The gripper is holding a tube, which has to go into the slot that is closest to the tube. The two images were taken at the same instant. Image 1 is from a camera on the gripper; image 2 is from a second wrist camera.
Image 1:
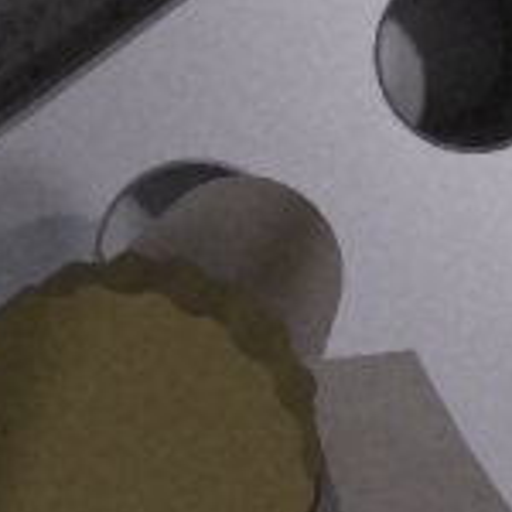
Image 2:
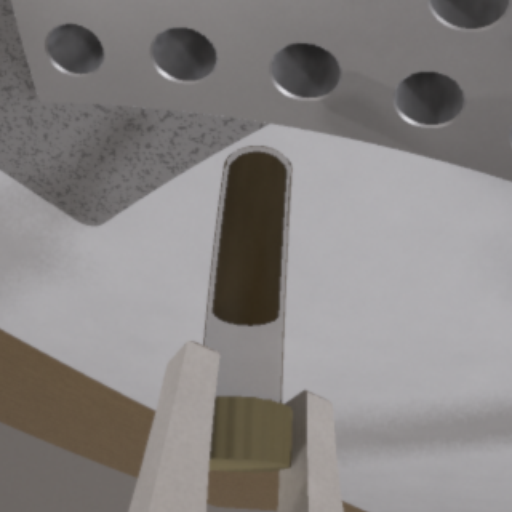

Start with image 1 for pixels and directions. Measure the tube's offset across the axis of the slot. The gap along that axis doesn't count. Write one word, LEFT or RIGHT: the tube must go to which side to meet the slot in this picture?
LEFT

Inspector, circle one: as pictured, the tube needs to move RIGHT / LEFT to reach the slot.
Left

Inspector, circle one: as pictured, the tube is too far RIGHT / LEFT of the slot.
Right

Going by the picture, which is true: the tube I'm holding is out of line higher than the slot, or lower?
higher

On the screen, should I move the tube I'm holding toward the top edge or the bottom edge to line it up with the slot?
bottom

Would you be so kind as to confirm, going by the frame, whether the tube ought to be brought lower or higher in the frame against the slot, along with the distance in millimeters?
Lower, 3.8 mm

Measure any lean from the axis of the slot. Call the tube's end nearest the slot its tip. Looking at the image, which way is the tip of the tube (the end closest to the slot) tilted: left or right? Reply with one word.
right

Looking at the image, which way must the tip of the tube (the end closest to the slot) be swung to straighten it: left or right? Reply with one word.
left
